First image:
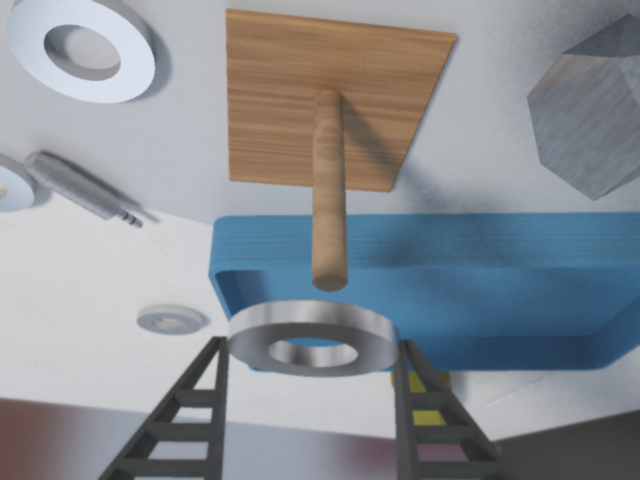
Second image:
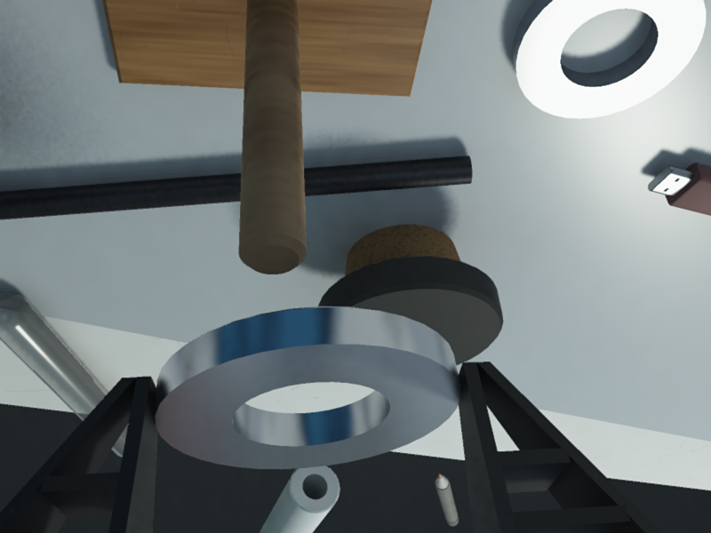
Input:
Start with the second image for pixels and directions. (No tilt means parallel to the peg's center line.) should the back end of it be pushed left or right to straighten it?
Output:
left
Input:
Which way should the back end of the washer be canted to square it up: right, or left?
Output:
It should be canted left.
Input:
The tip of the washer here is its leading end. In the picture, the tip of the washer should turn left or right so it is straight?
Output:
right
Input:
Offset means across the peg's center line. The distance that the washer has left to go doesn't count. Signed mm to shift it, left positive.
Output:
4.0 mm
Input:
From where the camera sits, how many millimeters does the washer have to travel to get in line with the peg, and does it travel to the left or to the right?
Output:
4.0 mm, to the left
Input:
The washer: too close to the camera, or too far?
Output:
Too far
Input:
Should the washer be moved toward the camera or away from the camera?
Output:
toward the camera
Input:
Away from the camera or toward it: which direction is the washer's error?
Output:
Away from the camera.
